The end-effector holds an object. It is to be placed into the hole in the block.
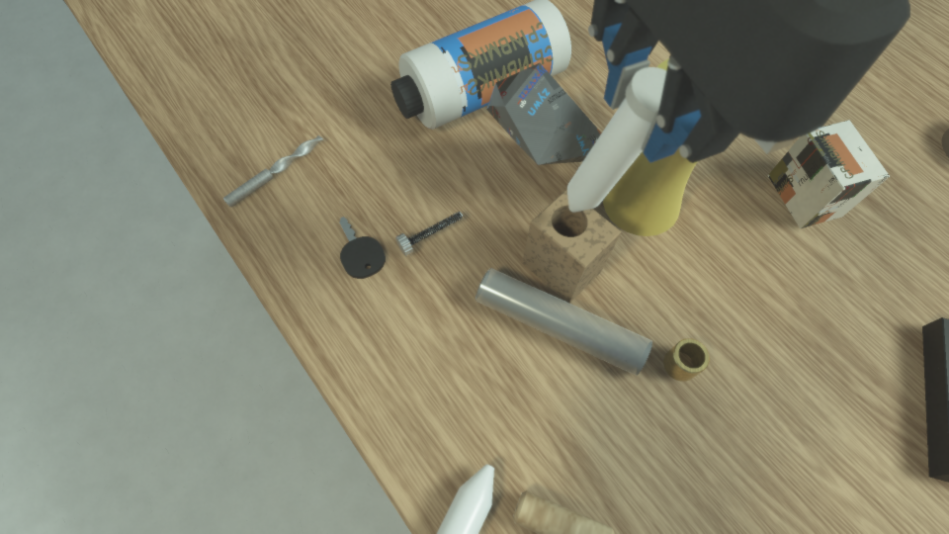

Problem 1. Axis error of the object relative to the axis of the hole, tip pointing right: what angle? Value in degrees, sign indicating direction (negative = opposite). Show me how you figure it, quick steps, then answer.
Tip at [573, 208]
50 mm back along its center line: [610, 156]
If it were straight, that would be at [591, 152]
The difference has a component of 20.1 px right
At about 2.2 px/mm, that's 20.1 / 2.2 = 9.1 mm
Its upper end leans asin(9.1 / 50) = 10° that way, so its tip points left
So: -10
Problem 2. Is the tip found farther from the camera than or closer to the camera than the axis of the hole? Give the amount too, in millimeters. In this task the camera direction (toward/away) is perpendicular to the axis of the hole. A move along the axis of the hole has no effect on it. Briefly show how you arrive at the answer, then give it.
Tip at [573, 208], hole at [569, 221]
Gap along the axis ≈ 13.6 mm
Pushed straight in, it lands at [569, 220]
Its miss has a component of 0.3 px farther from the camera
Scale that way ≈ 1.55 px/mm
Offset = 0.3 / 1.55 = 0.2 mm
So: Farther, 0.2 mm
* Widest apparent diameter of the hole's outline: 37 px
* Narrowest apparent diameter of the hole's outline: 31 px
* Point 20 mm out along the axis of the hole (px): [575, 202]
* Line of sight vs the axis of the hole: 31°
